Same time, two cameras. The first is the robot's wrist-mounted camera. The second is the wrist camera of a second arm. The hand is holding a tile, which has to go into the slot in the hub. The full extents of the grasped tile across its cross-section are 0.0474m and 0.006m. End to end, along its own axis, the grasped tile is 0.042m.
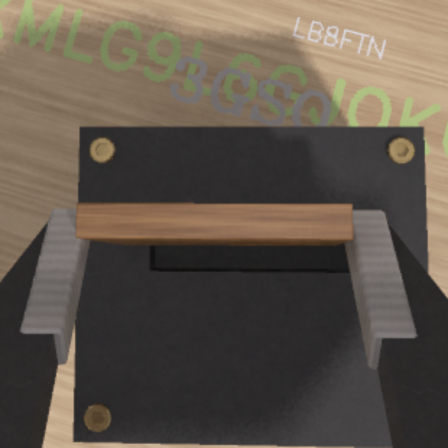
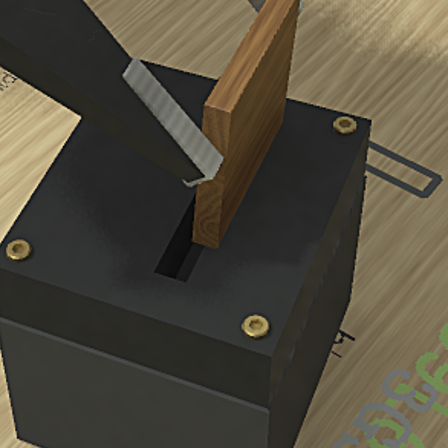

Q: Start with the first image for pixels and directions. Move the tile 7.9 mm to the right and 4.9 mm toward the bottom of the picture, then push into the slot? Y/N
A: No. Swing the tile's tail end 4° to the right and 3° toward the bottom of the picture, pivoting on its leading end. Then make that move, and push it straight in.
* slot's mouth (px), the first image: (260, 253)
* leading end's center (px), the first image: (225, 231)
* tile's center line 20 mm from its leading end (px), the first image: (219, 227)
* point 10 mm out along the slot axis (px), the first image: (263, 255)
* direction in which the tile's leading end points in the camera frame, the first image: [0.11, 0.17, 0.98]
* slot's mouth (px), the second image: (208, 201)
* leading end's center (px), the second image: (239, 179)
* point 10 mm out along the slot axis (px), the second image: (208, 173)
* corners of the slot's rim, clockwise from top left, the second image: (228, 129), (258, 137), (186, 282), (153, 272)
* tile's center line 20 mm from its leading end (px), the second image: (246, 118)
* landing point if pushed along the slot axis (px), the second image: (239, 184)
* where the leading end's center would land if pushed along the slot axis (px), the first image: (225, 231)
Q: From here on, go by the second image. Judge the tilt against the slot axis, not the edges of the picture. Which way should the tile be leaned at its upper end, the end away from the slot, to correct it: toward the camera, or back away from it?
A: Toward the camera
